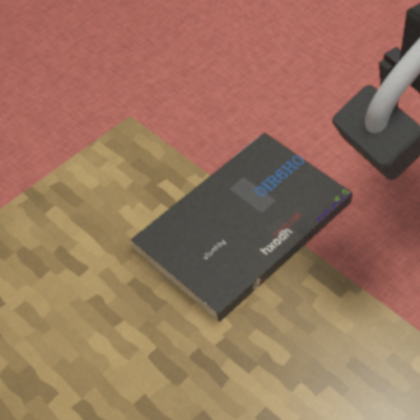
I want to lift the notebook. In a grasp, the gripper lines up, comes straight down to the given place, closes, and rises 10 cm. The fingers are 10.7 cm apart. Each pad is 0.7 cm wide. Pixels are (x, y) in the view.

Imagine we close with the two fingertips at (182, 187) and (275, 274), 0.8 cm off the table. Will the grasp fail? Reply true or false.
false
